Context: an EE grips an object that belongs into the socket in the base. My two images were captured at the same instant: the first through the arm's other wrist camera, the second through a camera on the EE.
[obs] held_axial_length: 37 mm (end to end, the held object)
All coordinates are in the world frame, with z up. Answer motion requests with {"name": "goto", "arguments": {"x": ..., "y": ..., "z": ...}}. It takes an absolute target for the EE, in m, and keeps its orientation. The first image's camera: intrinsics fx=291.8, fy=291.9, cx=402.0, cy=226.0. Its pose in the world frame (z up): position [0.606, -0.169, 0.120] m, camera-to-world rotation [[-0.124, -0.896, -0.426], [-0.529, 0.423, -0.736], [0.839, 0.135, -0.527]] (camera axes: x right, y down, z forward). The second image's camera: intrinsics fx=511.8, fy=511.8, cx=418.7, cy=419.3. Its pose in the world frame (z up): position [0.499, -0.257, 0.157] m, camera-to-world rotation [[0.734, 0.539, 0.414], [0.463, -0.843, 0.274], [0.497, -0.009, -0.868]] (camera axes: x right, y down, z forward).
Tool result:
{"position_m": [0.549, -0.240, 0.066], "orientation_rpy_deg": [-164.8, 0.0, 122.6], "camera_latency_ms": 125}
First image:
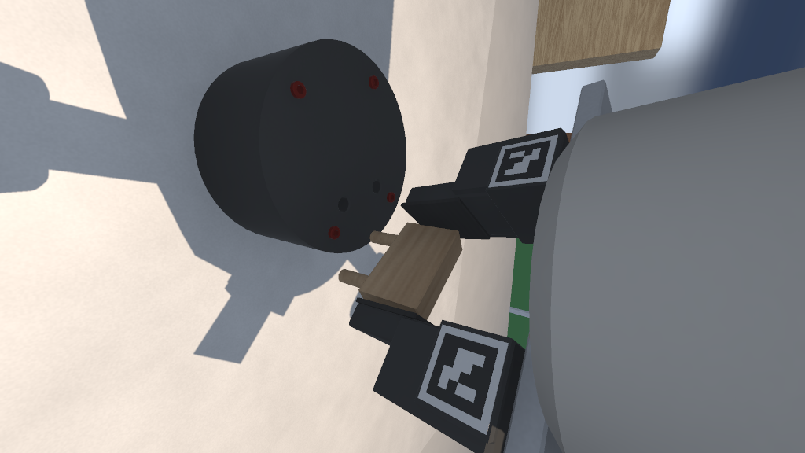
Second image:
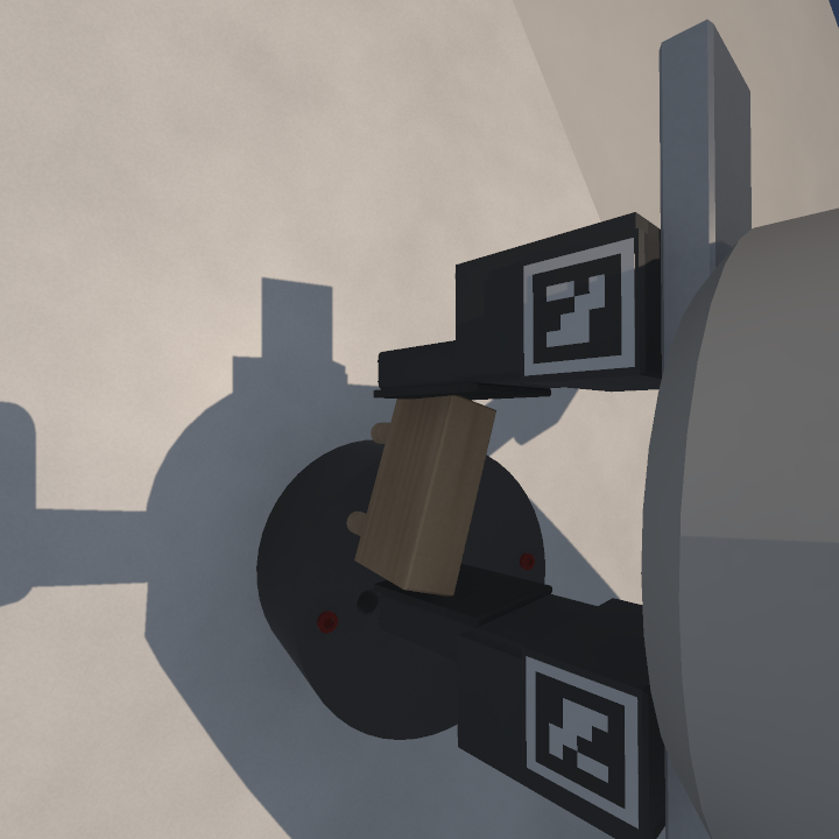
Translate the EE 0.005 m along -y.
{"name": "goto", "arguments": {"x": 0.549, "y": -0.245, "z": 0.066}}

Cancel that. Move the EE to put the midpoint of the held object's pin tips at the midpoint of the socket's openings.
{"name": "goto", "arguments": {"x": 0.568, "y": -0.255, "z": 0.060}}
